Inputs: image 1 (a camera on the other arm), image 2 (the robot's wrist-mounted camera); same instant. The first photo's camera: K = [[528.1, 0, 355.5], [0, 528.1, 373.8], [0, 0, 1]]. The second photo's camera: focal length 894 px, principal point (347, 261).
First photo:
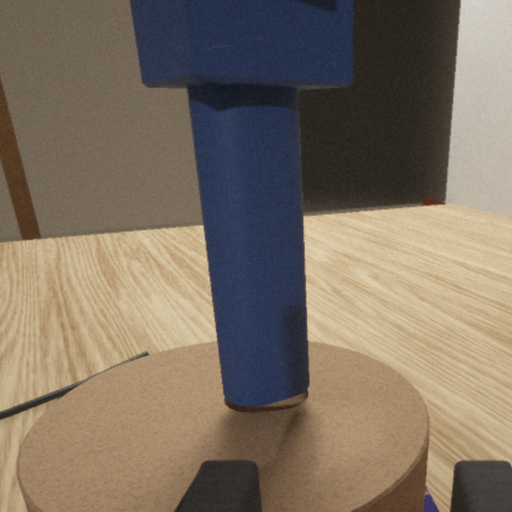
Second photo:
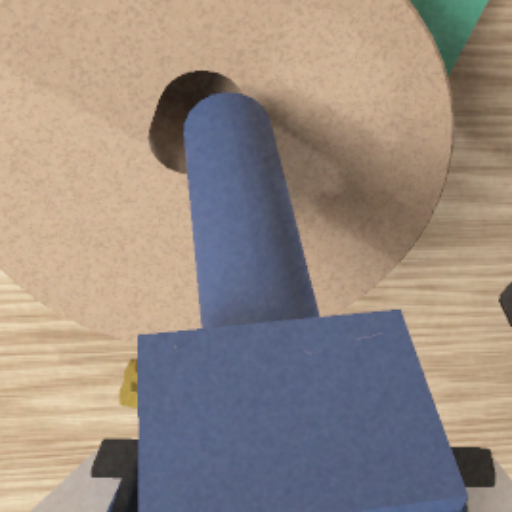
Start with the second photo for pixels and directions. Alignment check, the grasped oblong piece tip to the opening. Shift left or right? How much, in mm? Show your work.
Leading end at (228, 146), opening at (197, 124)
Gap along the axis ≈ 6.7 mm
Pushed straight in, it lands at (226, 131)
Its miss has a component of 27.5 px right
Scale that way ≈ 4.27 px/mm
Offset = 27.5 / 4.27 = 6.4 mm
=> Left, 6.4 mm
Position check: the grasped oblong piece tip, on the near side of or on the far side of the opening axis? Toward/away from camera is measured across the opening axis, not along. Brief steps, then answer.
The second photo: leading end at (228, 146), opening at (197, 124)
The first photo: leading end at (267, 387), opening at (266, 395)
Let g be the gap along the axis, d the offset away from the second photo's camera, and s the offset to the right in the second photo
s ≈ 6.4 mm
In the second photo it looks 5.6 mm out along the axis: 0.48 g + 0.88 d - 0.03 s = 5.6
In the first photo it looks 2.6 mm out along the axis: 0.88 g - 0.22 d - 0.42 s = 2.6
Solving: g = 6.7 mm, d = 2.9 mm
=> Far side
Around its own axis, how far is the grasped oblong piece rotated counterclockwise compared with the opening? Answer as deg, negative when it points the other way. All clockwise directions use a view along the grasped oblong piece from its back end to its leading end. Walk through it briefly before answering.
Across its leading end, its midline runs from (184, 148) to (272, 143)
Matched to the opening, that would run from (186, 134) to (269, 157)
So it's rolled about 22° counterclockwise
=> 22
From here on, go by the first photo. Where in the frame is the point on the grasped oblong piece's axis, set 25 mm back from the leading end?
(261, 312)
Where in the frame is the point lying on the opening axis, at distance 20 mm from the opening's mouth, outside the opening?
(262, 340)
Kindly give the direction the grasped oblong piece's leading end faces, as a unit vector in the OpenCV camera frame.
[-0.01, 0.90, 0.44]
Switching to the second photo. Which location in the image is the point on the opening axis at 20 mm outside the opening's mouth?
(203, 169)
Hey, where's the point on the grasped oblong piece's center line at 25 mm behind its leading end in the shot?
(239, 205)
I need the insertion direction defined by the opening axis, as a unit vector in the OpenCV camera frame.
[-0.19, -0.60, 0.78]
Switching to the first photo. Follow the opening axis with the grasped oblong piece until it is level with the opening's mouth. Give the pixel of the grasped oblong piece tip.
(268, 406)
